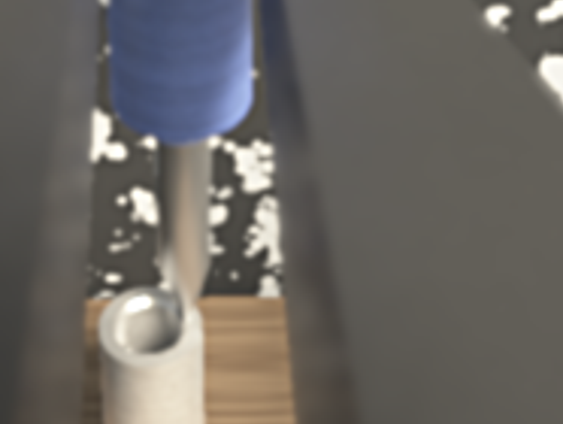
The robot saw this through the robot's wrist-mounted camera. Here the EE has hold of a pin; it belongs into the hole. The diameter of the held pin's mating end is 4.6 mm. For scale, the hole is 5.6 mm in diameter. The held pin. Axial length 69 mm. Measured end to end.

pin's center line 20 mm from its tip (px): [181, 135]
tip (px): [185, 319]
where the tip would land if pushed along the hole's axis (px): [185, 321]
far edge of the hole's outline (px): [150, 301]
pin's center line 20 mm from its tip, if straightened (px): [181, 129]
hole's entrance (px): [150, 325]
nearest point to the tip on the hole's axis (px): [150, 324]

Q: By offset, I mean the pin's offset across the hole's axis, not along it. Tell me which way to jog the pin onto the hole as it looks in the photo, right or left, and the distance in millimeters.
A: Left, 3.1 millimeters

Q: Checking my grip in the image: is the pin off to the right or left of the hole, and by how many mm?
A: Right, 3.1 mm

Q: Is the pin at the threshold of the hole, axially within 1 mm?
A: yes

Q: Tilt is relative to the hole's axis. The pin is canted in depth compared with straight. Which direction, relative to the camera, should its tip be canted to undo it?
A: Toward the camera

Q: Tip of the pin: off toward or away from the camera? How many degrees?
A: Away, 2°
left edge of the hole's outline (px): [118, 326]
